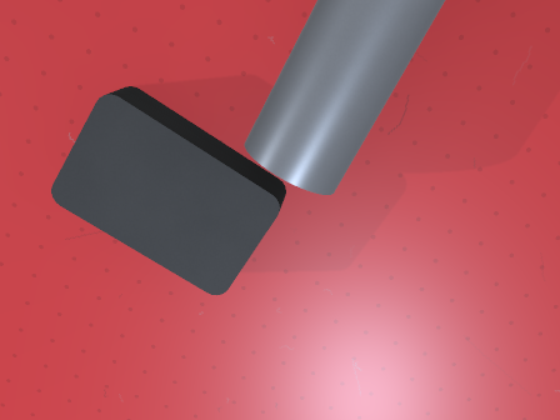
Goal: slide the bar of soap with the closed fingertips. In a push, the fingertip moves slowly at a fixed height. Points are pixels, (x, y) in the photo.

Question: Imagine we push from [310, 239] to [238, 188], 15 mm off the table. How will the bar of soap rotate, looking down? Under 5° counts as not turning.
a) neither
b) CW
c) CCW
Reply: c

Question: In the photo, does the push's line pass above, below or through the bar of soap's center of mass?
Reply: Above it

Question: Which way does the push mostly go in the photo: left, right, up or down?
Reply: left
